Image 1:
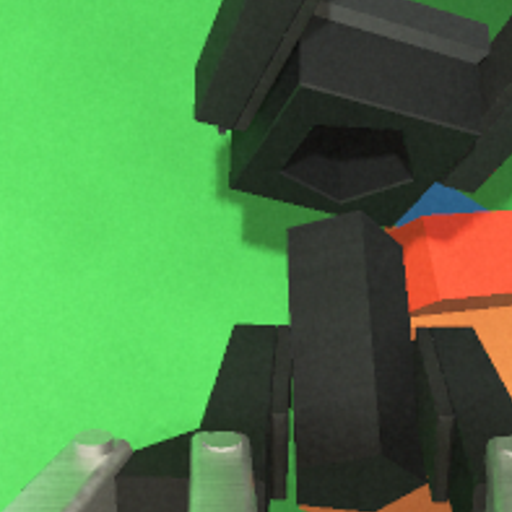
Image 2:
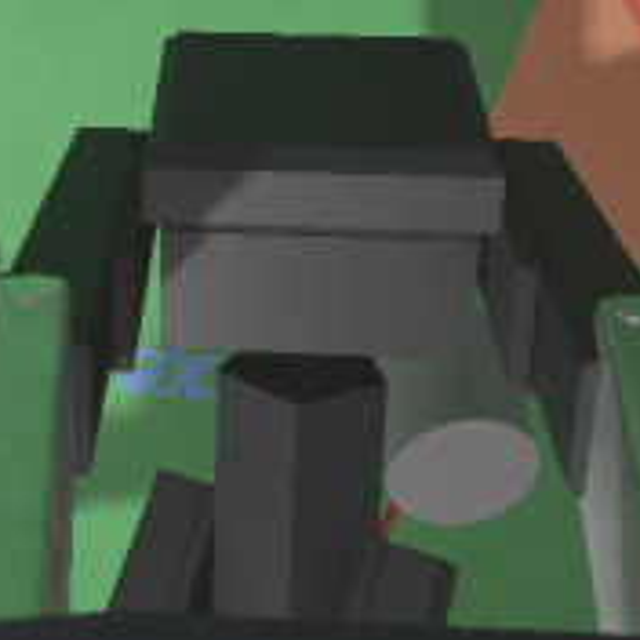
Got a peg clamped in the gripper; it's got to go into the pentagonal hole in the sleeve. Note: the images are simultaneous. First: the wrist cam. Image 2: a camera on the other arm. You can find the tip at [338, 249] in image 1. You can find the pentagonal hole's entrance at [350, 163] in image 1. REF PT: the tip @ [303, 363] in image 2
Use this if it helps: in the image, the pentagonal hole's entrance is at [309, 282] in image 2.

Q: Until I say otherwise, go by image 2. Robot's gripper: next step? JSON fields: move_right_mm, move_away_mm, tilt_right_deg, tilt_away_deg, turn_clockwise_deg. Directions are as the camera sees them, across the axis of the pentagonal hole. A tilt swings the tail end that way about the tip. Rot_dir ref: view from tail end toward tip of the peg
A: {"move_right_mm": 0.1, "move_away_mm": -4.7, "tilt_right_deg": -1, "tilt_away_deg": 6, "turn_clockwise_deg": 24}
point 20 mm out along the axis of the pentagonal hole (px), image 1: [350, 266]
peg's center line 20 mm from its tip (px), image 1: [345, 351]
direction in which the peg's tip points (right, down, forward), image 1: [0.00, -0.86, 0.50]
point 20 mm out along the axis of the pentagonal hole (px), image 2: [301, 427]
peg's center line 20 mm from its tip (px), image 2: [298, 508]
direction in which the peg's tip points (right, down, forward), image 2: [0.00, -0.93, -0.36]
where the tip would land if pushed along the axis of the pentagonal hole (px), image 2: [309, 261]
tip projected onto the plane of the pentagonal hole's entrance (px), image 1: [338, 178]
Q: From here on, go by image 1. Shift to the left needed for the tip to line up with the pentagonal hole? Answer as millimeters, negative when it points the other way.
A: -2.0
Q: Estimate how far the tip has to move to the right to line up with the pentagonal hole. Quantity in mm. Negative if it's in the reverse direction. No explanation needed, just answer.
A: +2.0
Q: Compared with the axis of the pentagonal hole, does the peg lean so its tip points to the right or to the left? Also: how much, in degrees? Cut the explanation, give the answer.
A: 3 degrees left
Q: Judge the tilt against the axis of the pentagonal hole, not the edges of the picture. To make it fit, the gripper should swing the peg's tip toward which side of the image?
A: Right
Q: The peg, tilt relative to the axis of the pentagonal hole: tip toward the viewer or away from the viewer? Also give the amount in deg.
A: 5 degrees away
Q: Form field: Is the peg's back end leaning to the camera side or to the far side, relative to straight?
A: The back end leans 5° to the camera side.
